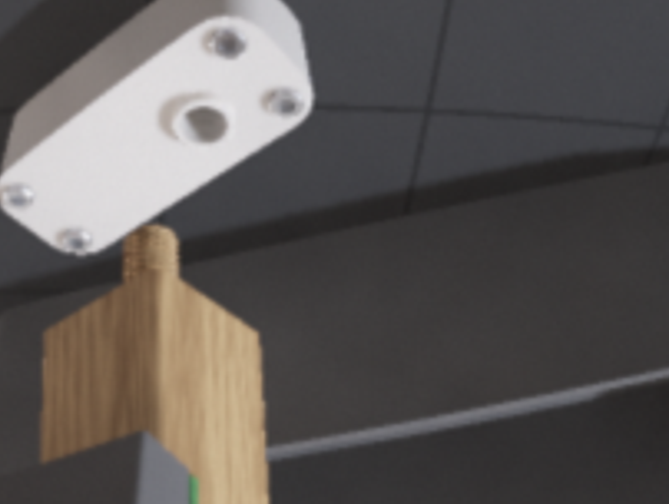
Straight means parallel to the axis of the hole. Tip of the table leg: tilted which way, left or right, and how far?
3° to the left
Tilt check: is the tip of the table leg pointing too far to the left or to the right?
left
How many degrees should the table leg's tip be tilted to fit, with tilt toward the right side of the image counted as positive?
3°
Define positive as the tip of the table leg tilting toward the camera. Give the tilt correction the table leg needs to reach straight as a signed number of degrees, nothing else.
-4
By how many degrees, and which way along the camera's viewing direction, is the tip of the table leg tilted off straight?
4° toward the camera
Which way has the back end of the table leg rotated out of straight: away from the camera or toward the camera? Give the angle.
Away from the camera, 4°
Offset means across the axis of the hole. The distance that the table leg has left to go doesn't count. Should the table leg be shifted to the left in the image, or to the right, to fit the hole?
It should be shifted to the right.
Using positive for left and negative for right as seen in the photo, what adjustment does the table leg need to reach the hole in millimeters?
-8 mm
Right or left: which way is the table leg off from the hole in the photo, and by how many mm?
Left, 8 mm
